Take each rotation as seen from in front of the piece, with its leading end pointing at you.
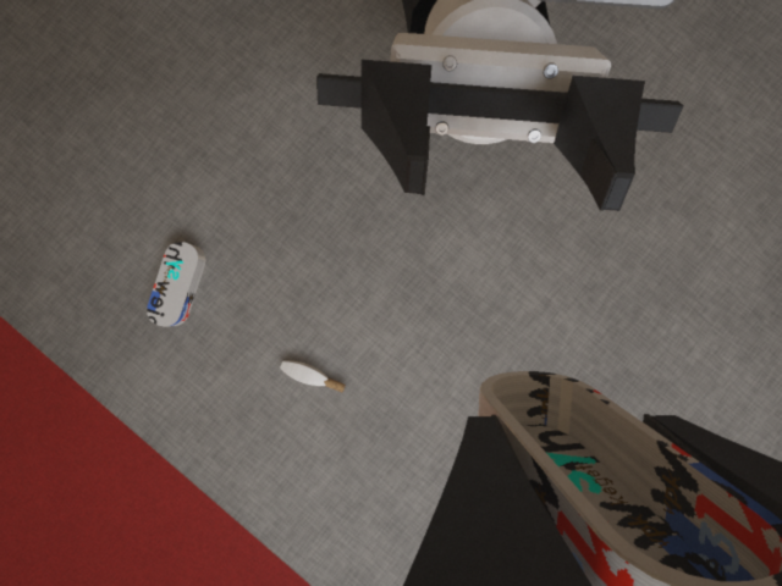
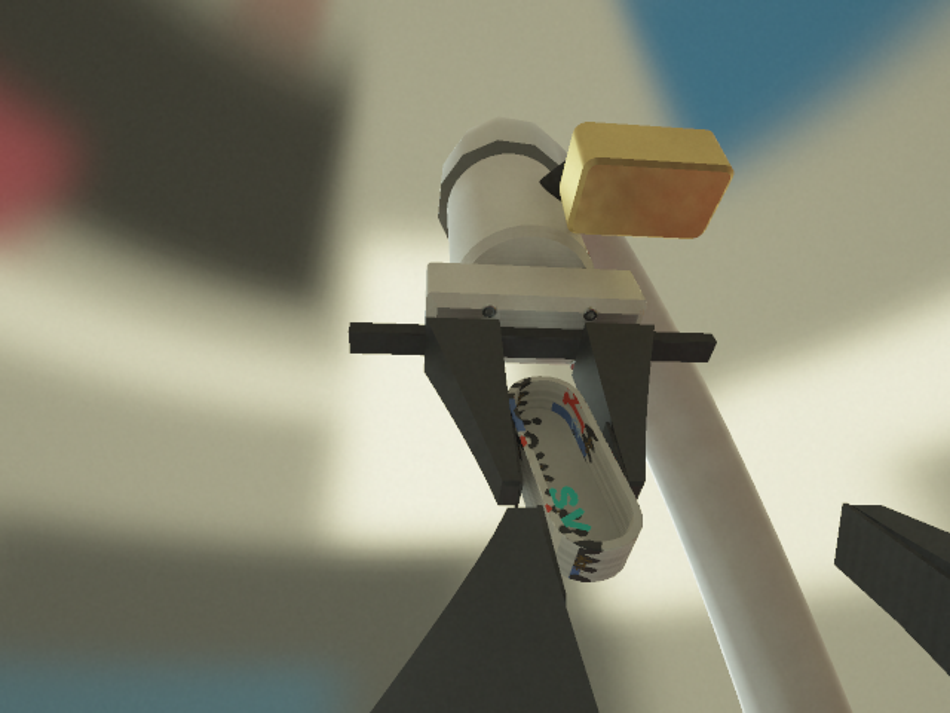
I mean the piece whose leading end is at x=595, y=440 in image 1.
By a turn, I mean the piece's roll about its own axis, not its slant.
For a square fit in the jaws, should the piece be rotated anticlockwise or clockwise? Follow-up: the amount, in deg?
9 degrees clockwise
